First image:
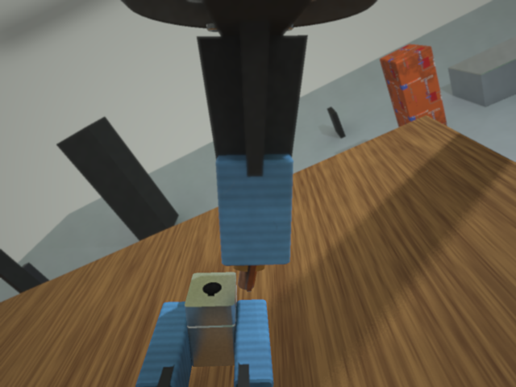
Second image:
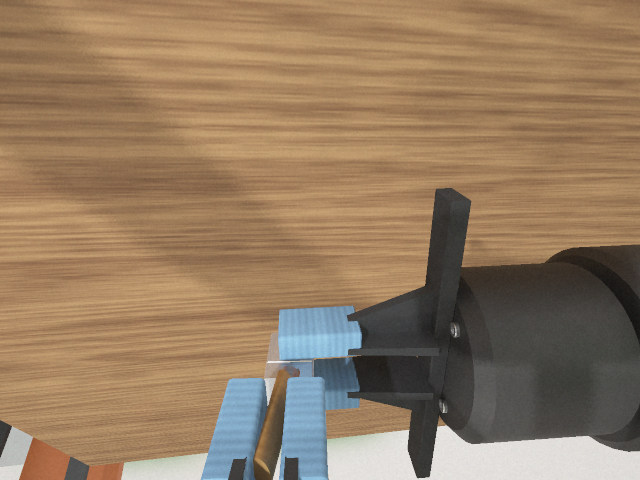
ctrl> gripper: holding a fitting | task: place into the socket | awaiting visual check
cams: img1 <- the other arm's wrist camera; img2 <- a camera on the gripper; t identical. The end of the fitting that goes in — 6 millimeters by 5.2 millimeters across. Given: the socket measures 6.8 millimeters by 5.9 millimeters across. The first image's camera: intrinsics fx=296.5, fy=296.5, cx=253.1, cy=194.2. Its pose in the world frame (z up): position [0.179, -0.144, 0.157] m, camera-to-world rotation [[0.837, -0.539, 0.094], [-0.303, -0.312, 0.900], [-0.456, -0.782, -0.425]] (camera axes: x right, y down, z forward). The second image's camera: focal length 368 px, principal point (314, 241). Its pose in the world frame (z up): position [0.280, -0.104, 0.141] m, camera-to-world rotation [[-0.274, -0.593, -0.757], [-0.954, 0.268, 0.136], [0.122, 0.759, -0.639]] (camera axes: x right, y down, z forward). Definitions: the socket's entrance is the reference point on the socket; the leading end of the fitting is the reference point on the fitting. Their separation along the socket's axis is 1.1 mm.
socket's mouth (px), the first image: (212, 288)
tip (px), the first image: (245, 285)
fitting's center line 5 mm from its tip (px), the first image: (248, 270)
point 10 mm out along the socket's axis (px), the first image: (210, 260)
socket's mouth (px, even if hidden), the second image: (289, 394)
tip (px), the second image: (289, 372)
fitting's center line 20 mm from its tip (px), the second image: (277, 415)
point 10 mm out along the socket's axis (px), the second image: (287, 420)
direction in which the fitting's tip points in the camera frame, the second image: [0.09, -0.22, 0.97]
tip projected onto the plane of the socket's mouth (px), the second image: (289, 369)
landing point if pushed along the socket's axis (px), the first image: (245, 288)
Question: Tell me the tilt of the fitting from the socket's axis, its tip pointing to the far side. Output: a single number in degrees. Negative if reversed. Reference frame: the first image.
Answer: -4.1
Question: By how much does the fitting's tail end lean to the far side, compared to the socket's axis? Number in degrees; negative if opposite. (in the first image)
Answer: 4.1
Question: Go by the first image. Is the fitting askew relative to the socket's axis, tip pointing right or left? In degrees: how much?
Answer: 10.9° left
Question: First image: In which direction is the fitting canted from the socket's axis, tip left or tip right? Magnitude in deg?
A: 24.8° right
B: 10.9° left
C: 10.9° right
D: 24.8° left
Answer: B
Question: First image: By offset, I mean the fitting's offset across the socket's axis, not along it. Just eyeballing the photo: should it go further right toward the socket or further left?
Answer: It should go further left.
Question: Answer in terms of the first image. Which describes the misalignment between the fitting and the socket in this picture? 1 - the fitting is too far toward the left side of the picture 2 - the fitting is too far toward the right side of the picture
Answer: 2
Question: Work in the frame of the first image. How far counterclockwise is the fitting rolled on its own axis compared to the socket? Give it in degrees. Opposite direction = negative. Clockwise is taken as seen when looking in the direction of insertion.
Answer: 16.6
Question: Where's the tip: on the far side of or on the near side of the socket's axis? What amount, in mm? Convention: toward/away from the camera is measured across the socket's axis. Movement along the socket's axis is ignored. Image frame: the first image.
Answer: 1 mm to the near side
